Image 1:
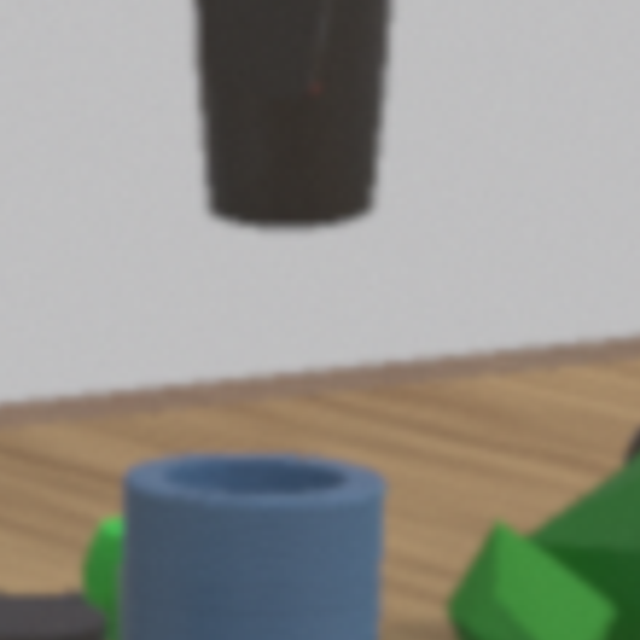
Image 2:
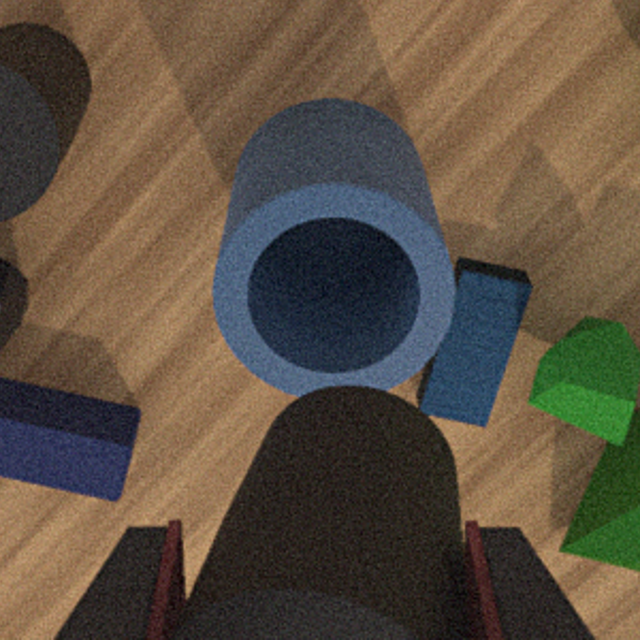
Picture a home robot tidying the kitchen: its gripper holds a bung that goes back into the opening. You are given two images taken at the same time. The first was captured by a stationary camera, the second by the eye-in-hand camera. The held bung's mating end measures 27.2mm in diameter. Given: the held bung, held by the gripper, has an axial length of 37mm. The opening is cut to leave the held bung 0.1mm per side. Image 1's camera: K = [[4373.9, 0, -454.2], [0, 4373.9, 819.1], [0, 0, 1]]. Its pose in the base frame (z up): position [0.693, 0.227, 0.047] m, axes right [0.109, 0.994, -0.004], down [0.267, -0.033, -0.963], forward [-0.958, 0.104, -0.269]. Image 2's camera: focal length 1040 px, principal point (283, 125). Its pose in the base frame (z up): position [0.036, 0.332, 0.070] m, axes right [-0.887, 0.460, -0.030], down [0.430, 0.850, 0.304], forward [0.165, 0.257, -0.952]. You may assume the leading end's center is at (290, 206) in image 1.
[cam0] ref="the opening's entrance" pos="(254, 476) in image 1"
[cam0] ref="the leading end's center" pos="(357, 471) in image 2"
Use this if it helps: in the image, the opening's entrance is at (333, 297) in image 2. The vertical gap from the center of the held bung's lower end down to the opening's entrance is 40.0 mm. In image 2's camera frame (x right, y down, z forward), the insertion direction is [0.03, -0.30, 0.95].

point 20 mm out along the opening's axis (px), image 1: (259, 343)
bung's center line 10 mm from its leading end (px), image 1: (291, 139)
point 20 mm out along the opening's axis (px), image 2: (335, 362)
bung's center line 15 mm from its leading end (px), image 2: (341, 555)
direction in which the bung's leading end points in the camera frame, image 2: [0.19, -0.30, 0.94]
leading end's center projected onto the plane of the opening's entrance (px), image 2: (348, 315)
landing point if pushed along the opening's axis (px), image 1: (279, 475)
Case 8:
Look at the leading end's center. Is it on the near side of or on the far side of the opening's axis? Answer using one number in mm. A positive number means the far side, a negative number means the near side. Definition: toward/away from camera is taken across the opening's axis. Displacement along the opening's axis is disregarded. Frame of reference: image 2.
3
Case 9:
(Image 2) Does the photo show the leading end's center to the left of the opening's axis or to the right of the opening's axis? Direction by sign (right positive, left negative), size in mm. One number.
2
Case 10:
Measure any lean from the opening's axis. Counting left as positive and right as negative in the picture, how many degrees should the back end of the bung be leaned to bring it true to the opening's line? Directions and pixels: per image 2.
-8.9°
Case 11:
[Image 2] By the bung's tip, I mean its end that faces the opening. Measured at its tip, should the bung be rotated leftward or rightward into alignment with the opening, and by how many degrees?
Leftward, 8.9°
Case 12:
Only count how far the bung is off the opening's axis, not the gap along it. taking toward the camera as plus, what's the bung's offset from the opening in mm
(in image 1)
-2 mm
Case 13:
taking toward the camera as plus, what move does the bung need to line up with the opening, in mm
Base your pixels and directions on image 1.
+2 mm
